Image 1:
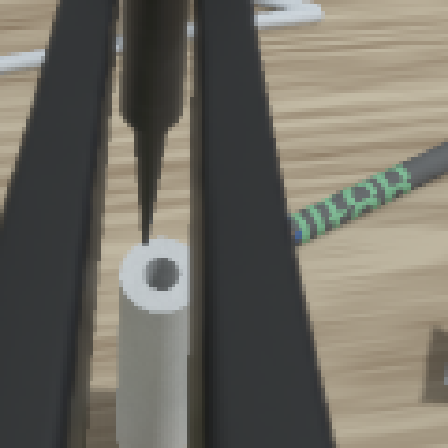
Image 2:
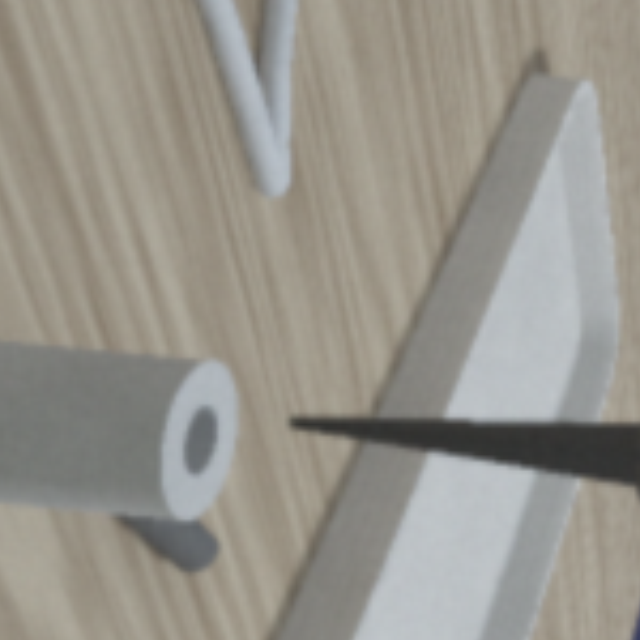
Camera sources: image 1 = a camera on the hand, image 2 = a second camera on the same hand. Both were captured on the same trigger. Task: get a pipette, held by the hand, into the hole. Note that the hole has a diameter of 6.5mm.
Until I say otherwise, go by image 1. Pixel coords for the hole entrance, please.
x=161, y=273
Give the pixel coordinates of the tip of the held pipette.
x=145, y=243
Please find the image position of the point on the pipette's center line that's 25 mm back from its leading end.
x=150, y=141
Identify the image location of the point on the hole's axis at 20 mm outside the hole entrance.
x=166, y=197
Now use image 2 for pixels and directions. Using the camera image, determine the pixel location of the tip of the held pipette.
x=290, y=422
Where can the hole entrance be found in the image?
x=201, y=440
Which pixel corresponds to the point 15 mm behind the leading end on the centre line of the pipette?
x=461, y=438
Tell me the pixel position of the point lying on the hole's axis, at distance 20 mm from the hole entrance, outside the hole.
x=427, y=461
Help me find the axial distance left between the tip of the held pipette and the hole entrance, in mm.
8
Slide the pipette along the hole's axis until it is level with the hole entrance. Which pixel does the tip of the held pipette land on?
x=195, y=413
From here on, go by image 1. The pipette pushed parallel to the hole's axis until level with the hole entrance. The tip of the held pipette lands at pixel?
x=143, y=273
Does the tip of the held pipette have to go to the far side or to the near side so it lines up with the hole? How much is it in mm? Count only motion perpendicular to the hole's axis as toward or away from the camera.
0 mm
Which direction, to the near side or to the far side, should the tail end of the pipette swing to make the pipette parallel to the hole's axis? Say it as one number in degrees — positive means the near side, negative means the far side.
0
